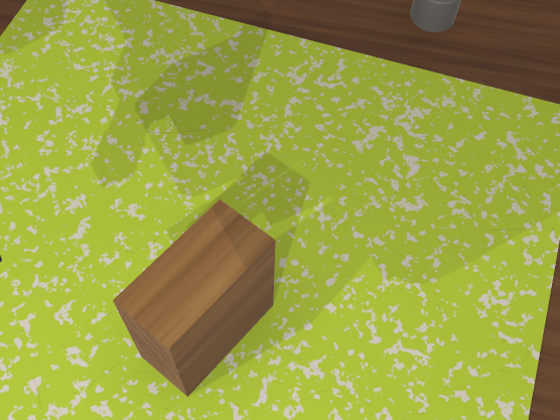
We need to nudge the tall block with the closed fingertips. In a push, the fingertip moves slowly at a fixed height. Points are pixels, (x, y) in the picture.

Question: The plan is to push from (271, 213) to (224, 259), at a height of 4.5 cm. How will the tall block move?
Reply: It slides along with almost no turn.
